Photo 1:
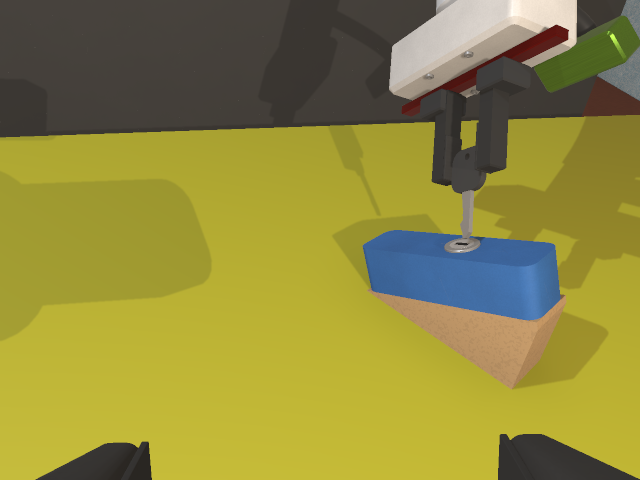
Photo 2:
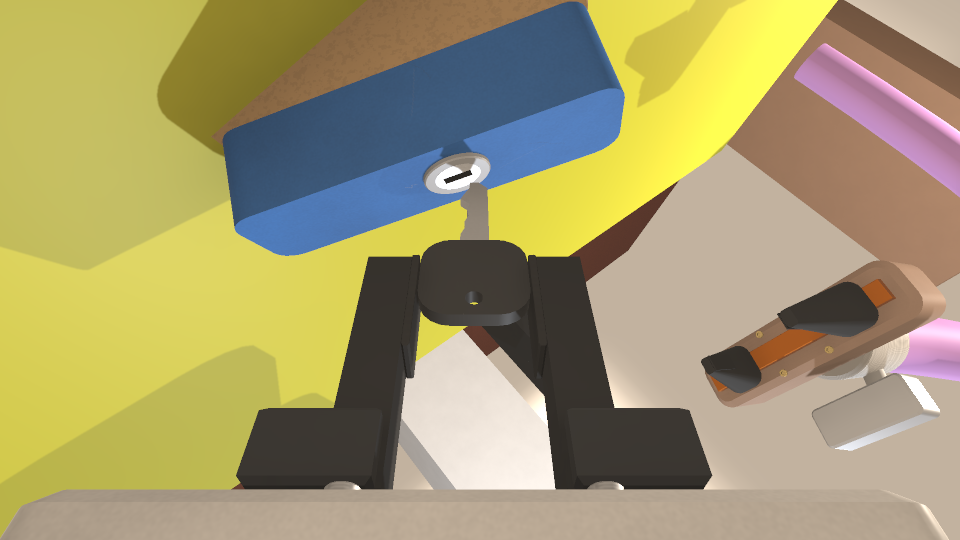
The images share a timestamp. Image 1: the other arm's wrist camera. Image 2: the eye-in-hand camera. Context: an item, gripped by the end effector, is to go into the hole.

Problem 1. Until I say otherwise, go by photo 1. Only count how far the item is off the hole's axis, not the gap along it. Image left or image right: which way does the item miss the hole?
Image right

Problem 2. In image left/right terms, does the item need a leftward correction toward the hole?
Yes

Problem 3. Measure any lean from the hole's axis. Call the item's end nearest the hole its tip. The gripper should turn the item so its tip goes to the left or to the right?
So the tip goes to the right.

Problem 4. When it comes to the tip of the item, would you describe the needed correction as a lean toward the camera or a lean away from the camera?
Away

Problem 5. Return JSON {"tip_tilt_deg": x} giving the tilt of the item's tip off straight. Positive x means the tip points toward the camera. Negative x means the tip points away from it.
{"tip_tilt_deg": 31}

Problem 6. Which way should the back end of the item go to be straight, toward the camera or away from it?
Toward the camera, by 31°.

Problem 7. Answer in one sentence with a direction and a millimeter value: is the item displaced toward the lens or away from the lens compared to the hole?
It is displaced 2.9 mm toward the lens.
